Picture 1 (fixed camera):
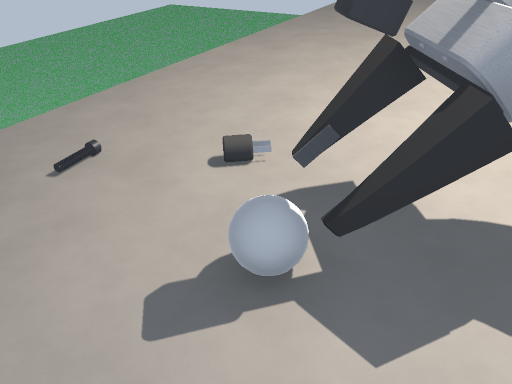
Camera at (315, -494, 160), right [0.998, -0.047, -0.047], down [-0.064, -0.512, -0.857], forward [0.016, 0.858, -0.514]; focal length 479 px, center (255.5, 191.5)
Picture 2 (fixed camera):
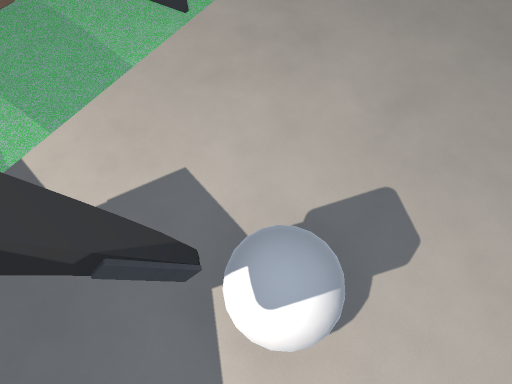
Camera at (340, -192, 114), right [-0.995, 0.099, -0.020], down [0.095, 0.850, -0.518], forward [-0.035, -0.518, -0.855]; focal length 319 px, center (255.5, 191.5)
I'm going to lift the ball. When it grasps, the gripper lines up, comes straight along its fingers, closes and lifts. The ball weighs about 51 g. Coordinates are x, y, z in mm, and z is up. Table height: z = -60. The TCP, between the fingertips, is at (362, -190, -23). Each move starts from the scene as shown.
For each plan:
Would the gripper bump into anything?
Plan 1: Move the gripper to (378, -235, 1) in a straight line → No.
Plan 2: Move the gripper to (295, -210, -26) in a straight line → Yes.
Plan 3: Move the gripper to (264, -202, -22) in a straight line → Yes.
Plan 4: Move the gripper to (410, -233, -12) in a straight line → No.
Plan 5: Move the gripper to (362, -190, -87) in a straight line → Yes.
